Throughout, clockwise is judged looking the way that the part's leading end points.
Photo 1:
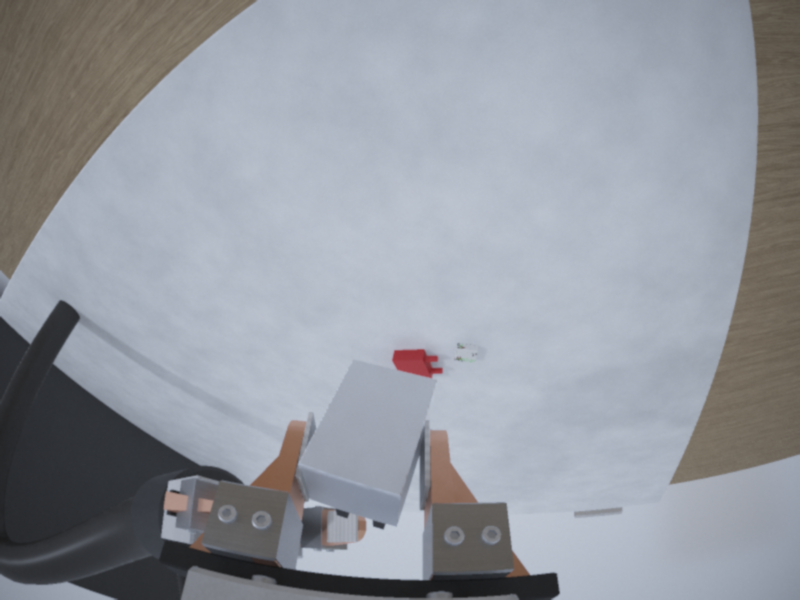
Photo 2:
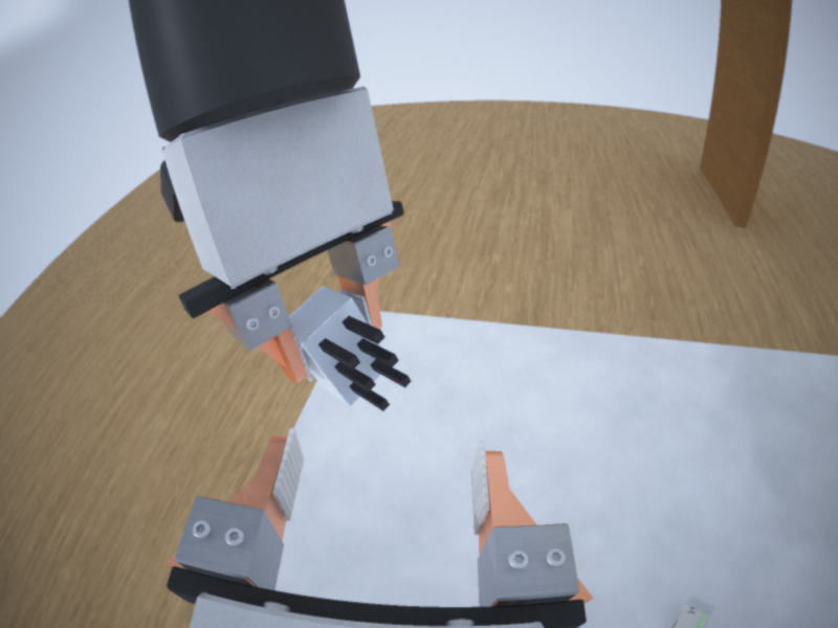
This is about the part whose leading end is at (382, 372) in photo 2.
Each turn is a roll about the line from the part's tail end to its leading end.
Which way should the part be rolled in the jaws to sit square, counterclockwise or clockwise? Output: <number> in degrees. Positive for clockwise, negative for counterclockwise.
-14.3
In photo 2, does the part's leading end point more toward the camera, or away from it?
Toward
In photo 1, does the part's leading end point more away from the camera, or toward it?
Away
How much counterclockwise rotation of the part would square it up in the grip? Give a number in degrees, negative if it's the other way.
14.3
